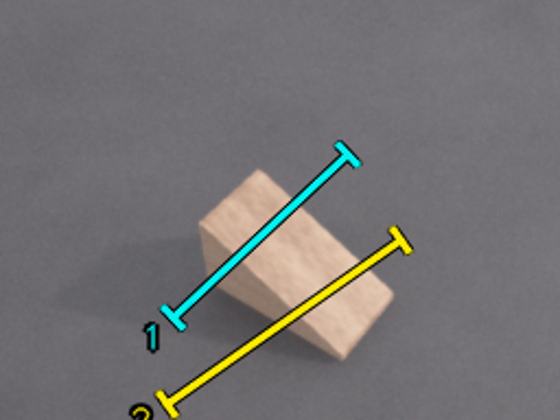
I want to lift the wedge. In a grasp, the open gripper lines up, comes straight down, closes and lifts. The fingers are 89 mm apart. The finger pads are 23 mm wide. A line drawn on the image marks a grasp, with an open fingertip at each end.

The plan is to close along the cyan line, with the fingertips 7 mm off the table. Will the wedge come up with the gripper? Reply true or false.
true
